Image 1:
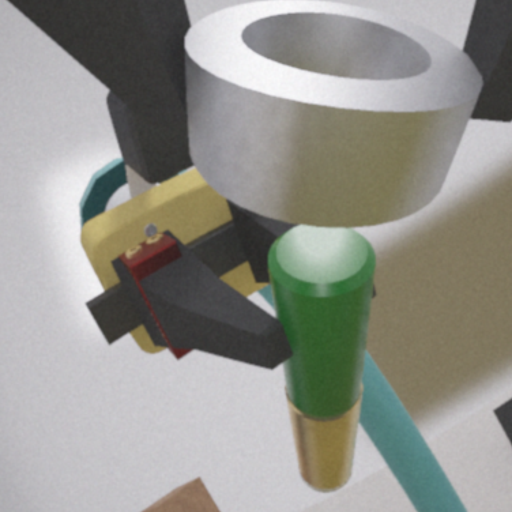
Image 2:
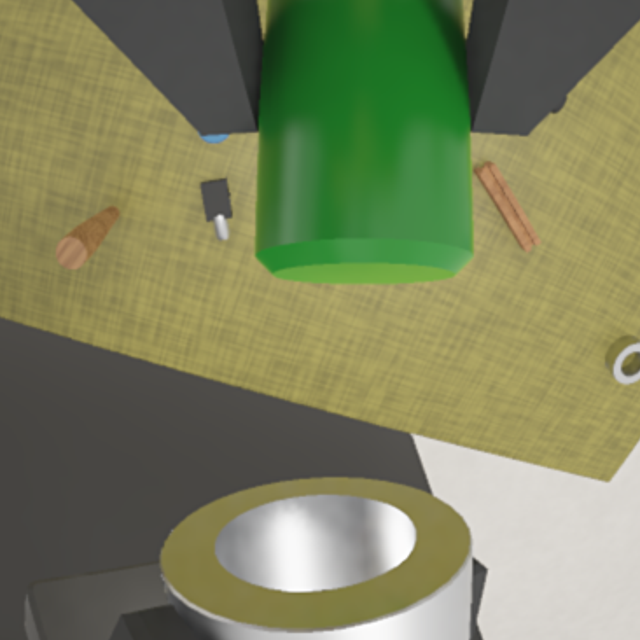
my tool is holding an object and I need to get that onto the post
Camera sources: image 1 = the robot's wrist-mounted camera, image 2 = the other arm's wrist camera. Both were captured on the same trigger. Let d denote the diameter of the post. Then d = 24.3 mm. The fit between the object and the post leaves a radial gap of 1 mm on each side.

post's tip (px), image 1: (321, 249)
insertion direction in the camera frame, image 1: [-0.04, 0.66, 0.75]
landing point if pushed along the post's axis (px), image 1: (321, 281)

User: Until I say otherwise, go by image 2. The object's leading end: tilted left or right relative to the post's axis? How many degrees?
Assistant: left, 2.9°

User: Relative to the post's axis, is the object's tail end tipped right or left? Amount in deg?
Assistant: right, 2.9°

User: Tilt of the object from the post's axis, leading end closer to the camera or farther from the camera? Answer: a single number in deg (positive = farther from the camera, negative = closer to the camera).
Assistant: -8.3

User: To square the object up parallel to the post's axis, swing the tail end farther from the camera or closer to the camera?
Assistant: closer
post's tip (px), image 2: (364, 275)
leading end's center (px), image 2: (314, 535)
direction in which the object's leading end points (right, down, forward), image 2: [-0.04, -0.98, -0.21]
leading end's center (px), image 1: (320, 139)
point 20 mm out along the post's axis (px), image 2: (364, 453)
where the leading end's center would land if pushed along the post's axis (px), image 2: (311, 282)
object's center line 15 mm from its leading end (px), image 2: (323, 626)

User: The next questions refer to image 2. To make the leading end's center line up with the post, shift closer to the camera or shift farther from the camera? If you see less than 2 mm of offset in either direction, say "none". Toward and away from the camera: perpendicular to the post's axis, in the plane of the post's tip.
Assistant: closer
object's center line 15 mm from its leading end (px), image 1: (335, 53)
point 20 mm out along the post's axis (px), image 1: (321, 173)

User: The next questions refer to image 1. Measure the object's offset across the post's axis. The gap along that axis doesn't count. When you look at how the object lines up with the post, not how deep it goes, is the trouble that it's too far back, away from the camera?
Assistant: No

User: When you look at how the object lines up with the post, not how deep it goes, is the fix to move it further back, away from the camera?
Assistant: Yes
